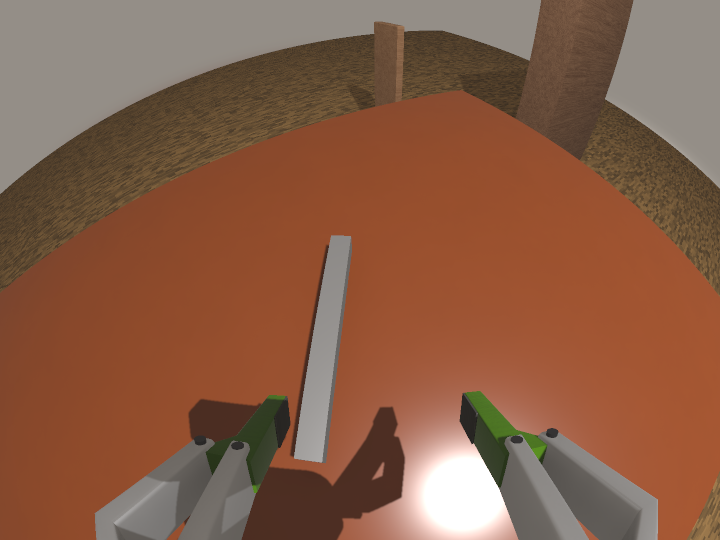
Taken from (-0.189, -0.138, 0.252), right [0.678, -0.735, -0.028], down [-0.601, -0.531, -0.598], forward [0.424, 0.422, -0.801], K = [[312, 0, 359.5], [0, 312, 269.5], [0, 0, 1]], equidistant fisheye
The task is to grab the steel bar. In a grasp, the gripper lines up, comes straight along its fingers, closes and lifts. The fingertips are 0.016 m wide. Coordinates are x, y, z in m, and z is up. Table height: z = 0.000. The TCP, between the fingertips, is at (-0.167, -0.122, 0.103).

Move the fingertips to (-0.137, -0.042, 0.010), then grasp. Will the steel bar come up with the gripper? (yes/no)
yes

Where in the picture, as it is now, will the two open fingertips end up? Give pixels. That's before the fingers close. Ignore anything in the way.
(278, 342) and (375, 343)

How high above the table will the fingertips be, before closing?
0.010 m

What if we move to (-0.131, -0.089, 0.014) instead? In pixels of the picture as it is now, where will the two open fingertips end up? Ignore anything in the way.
(320, 372) and (424, 370)

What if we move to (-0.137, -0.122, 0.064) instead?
(339, 389) and (471, 383)

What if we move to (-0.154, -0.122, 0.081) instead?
(314, 402) and (463, 397)

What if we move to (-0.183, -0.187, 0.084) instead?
(367, 521) and (524, 501)
